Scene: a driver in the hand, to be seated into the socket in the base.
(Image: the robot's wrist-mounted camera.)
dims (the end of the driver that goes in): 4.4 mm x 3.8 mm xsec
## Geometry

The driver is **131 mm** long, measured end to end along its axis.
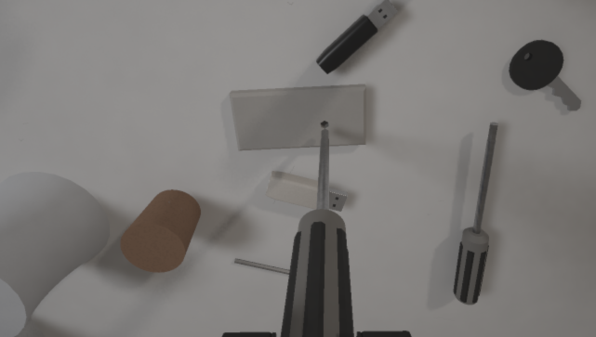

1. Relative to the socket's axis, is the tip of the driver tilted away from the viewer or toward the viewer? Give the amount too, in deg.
0.4 degrees away
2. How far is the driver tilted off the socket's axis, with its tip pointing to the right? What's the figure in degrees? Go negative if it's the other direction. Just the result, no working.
+2.4
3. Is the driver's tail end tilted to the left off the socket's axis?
yes
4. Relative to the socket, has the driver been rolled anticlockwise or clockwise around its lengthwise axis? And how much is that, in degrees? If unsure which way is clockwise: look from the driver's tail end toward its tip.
Hard to tell from this view: somewhere between 30.0 degrees clockwise and 2.0 degrees anticlockwise. I'd look again from closer, or from another side.
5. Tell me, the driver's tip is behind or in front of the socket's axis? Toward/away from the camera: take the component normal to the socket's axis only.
behind
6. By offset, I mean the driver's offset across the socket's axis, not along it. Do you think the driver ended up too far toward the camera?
No
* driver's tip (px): (325, 132)
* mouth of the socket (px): (324, 124)
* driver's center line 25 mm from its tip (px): (324, 154)
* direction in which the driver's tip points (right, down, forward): [0.04, -0.40, 0.92]
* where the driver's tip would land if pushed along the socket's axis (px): (324, 127)
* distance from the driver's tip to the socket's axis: 1.8 mm
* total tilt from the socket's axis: 2.4 degrees
